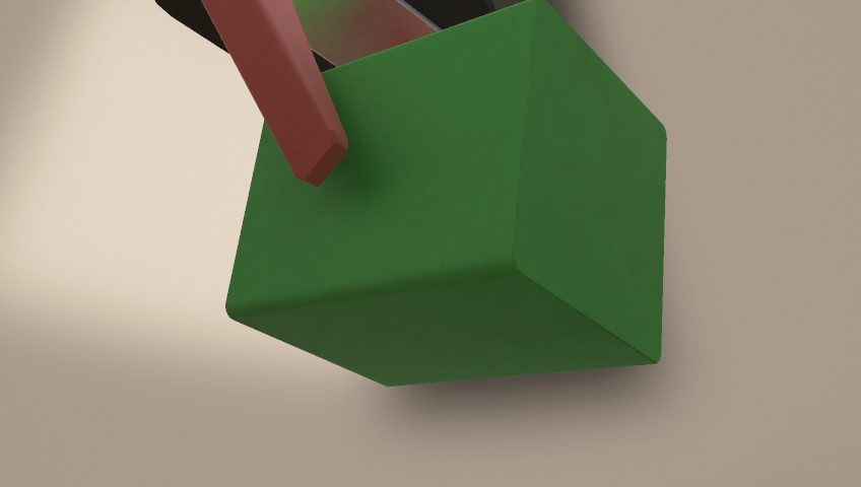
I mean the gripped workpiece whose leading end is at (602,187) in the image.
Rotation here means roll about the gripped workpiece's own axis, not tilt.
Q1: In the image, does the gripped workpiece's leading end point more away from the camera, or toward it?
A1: toward

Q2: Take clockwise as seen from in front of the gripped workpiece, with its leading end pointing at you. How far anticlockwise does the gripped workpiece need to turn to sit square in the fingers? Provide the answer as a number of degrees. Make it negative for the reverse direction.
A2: -6

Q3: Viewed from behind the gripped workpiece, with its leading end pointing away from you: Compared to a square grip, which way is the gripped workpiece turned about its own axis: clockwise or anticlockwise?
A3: clockwise

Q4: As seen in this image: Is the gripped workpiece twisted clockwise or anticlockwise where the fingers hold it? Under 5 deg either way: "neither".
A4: anticlockwise
